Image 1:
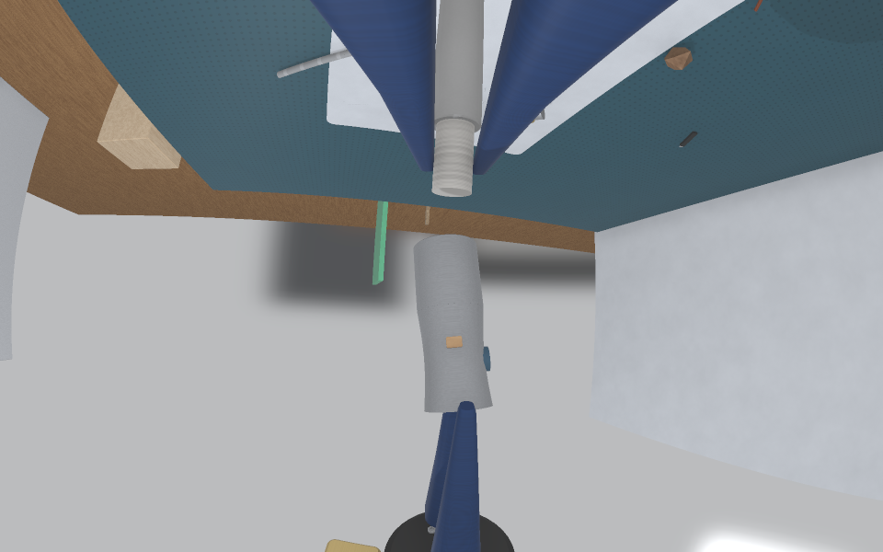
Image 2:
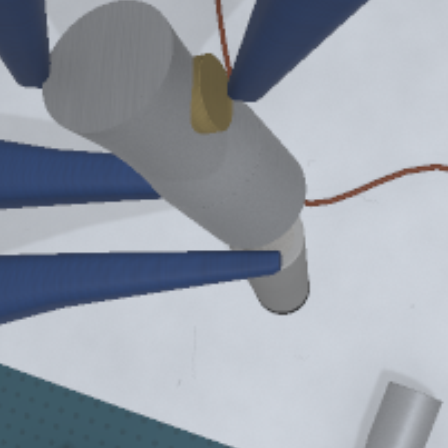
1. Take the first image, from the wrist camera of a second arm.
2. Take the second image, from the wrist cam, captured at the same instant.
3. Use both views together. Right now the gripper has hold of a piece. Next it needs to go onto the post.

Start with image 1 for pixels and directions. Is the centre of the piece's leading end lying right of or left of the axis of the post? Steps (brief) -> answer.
Leading end at x=444, y=246, post at x=451, y=192
Gap along the axis ≈ 20.8 mm
Pushed straight on, it lands at x=447, y=192
Its miss has a component of 3.8 px left
Scale that way ≈ 2.64 px/mm
Offset = 3.8 / 2.64 = 1.4 mm
Final answer: left
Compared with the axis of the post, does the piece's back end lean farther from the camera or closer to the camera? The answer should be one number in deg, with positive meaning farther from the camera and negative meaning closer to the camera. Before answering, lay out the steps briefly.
If it were straight, the piece would be seen about 86° from end-on
It's seen about 68° from end-on
Its back end leans 86 - 68 = 18° closer to the camera, so its leading end points farther from the camera
Final answer: -18
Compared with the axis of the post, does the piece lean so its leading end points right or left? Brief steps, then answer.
Leading end at x=444, y=246
50 mm back along its center line: x=456, y=383
If it were straight, that would be at x=437, y=377
The difference has a component of 18.3 px right
At about 2.75 px/mm, that's 18.3 / 2.75 = 6.7 mm
Its back end leans asin(6.7 / 50) = 8° that way, so its leading end points left
Final answer: left
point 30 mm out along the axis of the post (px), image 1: x=447, y=271
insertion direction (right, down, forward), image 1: [0.06, -1.00, -0.02]
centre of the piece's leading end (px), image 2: x=253, y=195
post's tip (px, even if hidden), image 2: x=258, y=211
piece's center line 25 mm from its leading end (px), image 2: x=201, y=148
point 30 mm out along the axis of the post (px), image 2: x=247, y=177
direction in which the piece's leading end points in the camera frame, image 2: [0.50, 0.18, 0.85]
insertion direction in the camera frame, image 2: [0.22, 0.05, 0.97]
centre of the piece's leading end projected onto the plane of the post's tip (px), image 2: x=260, y=217
